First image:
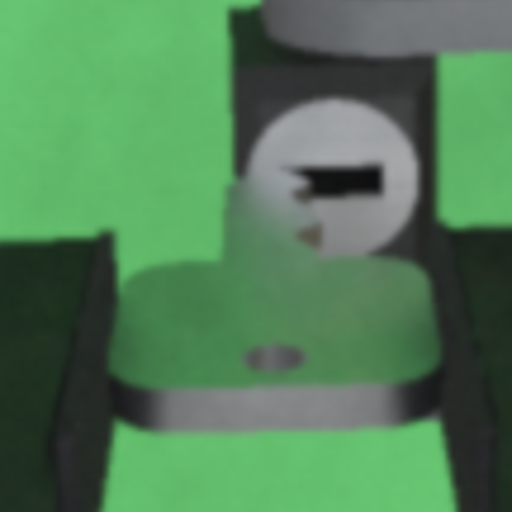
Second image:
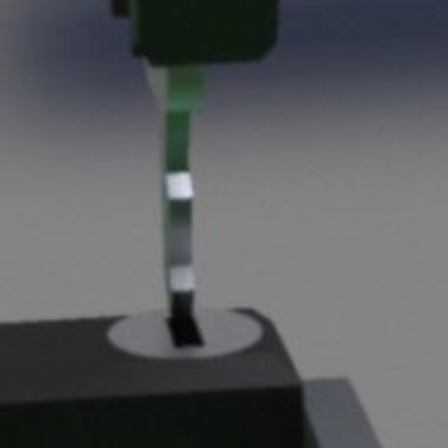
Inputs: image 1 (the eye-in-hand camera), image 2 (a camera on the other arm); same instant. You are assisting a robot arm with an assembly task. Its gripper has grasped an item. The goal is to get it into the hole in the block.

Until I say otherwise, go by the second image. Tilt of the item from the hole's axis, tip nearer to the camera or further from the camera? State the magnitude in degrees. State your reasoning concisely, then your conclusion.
Tip at [180, 313]
20 mm back along its center line: [173, 90]
If it were straight, that would be at [174, 91]
The difference has a component of 1.1 px further from the camera
At about 2.47 px/mm, that's 1.1 / 2.47 = 0.4 mm
Its tail end leans asin(0.4 / 20) = 1° that way, so its tip points nearer to the camera
So: 1 degree nearer
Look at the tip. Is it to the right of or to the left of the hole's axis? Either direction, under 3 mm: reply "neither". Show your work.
Tip at [180, 313], hole at [184, 332]
Gap along the axis ≈ 0.2 mm
Pushed straight in, it lands at [180, 315]
Its miss has a component of 3.7 px to the left
Scale that way ≈ 11.49 px/mm
Offset = 3.7 / 11.49 = 0.3 mm
So: neither
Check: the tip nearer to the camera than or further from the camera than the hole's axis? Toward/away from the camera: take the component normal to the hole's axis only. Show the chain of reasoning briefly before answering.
The second image: tip at [180, 313], hole at [184, 332]
The first image: tip at [273, 183], hole at [332, 181]
Let g be the gap along the axis, d the offset away from the second image's camera, and s the offset to the right in the second image
s ≈ -0.3 mm
In the second image it looks 1.7 mm out along the axis: 0.94 g + 0.33 d = 1.7
In the first image it looks -4.5 mm across the axis (right is positive): -0.97 d + 0.23 s = -4.5
Solving: g = 0.2 mm, d = 4.6 mm
So: further
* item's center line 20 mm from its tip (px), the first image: [274, 281]
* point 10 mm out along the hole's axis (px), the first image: [339, 227]
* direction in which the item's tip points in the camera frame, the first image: [0.04, -0.38, 0.93]
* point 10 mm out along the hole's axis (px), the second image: [181, 221]
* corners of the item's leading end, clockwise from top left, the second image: [168, 310], [190, 309], [193, 316], [170, 317]
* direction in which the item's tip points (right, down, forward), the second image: [0.06, 0.96, 0.28]
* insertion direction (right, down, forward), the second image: [0.06, 0.95, 0.30]
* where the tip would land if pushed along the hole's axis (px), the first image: [273, 182]
